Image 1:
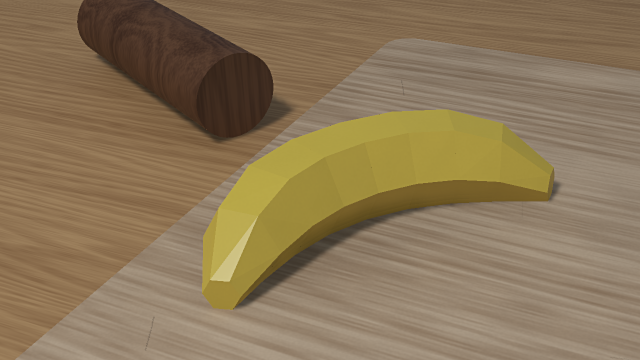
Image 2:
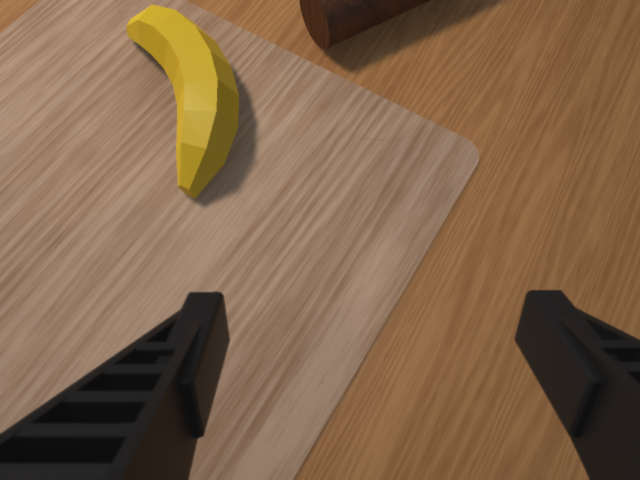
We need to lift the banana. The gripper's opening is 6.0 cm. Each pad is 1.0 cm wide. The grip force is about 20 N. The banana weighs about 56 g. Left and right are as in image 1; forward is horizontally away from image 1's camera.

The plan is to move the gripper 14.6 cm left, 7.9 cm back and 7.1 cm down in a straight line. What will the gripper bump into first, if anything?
Nothing
